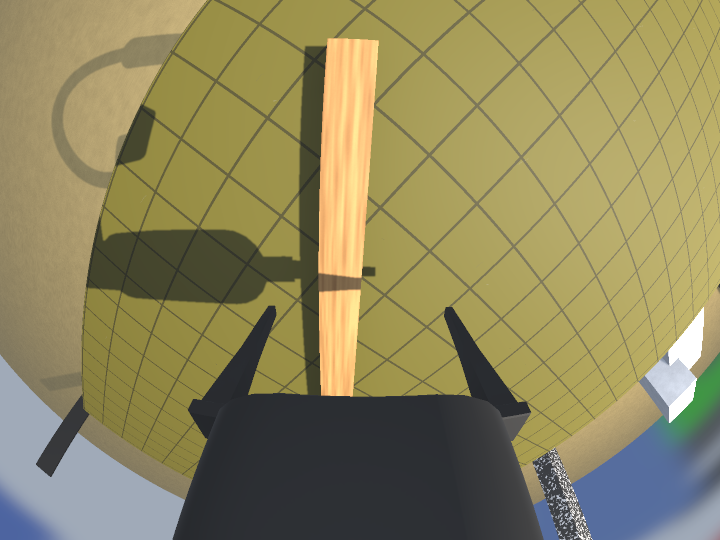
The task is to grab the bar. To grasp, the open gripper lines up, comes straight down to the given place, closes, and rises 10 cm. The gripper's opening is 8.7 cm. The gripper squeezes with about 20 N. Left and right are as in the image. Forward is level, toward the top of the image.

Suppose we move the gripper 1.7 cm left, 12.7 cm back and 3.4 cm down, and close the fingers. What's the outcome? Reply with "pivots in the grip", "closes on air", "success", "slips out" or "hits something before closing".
success

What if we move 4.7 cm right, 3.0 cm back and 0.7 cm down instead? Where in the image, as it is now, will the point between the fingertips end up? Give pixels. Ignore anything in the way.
(440, 345)

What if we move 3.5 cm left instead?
(290, 310)
